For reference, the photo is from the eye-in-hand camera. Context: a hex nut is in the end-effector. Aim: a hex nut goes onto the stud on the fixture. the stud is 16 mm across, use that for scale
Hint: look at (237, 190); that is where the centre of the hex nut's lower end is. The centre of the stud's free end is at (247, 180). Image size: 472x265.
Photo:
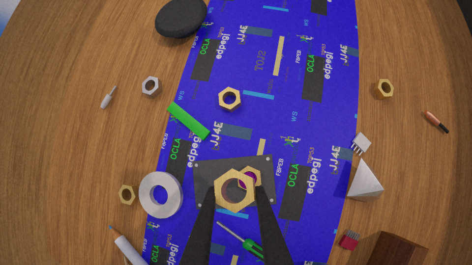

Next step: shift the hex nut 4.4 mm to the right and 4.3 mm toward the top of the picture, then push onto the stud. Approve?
No. Swing the hex nut's back end 4.4° to the right and 6.1° toward the bottom of the picture, pivoting on its leading end. Then make that move, and guide it straight on.
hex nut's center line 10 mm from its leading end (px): (234, 190)
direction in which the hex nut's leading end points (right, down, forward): [0.17, 0.28, 0.95]
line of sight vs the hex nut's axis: 10.1°
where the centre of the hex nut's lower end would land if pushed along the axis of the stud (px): (242, 185)
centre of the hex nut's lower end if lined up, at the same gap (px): (243, 184)
